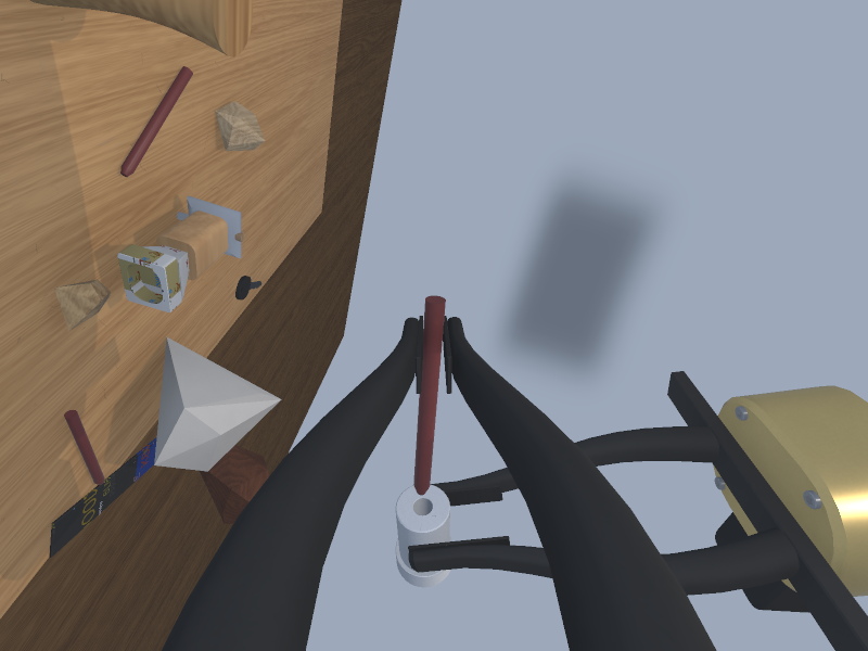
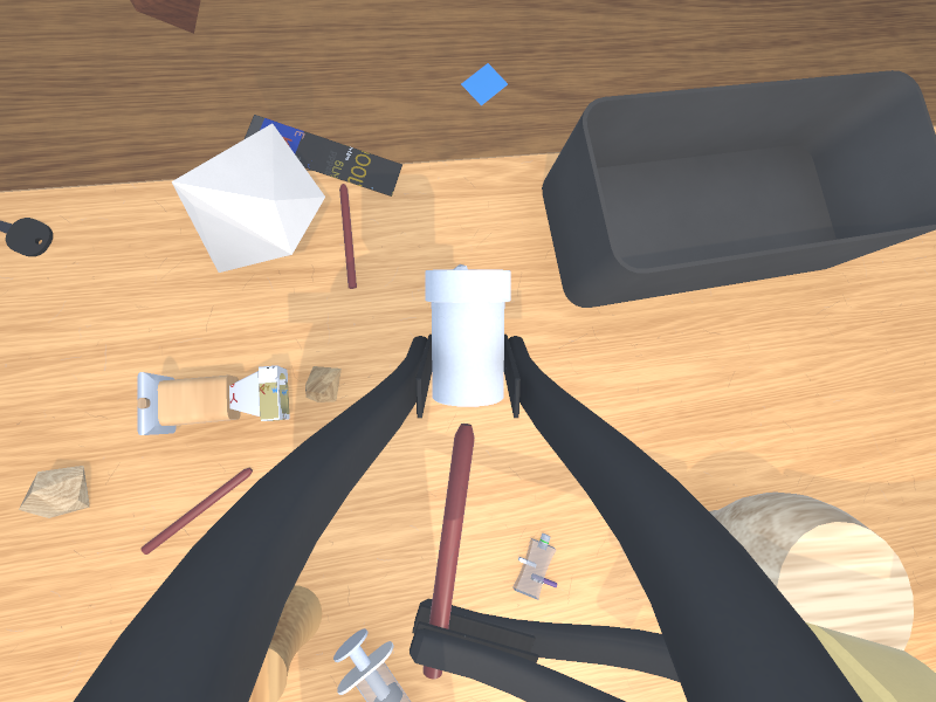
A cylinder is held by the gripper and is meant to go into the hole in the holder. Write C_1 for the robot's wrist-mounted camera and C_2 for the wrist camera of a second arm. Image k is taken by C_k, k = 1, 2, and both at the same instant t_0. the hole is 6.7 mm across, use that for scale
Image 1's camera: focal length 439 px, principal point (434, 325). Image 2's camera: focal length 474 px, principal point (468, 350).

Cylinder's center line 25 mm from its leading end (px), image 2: (454, 513)
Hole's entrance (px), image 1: (422, 506)
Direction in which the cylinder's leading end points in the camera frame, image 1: [-0.07, 0.90, 0.44]
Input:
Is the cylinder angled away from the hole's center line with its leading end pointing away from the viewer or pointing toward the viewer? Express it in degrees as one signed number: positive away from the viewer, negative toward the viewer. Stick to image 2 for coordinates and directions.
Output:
4.5
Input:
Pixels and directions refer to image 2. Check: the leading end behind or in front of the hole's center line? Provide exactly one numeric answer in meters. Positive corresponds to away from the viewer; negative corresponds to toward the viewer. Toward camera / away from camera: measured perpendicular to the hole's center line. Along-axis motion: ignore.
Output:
0.0003
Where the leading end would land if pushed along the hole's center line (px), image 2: (466, 397)
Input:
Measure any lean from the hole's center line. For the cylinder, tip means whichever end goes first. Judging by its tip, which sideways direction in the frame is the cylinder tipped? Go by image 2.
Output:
Right
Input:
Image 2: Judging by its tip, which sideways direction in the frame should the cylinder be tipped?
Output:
Left
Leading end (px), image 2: (466, 424)
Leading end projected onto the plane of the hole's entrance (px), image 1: (421, 505)
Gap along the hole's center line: 0.0075 m
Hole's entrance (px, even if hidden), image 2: (468, 397)
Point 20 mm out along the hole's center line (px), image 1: (421, 469)
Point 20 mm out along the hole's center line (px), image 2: (468, 469)
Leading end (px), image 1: (421, 491)
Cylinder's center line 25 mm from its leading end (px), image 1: (425, 433)
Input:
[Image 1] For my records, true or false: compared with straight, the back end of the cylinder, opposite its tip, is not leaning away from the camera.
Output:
False
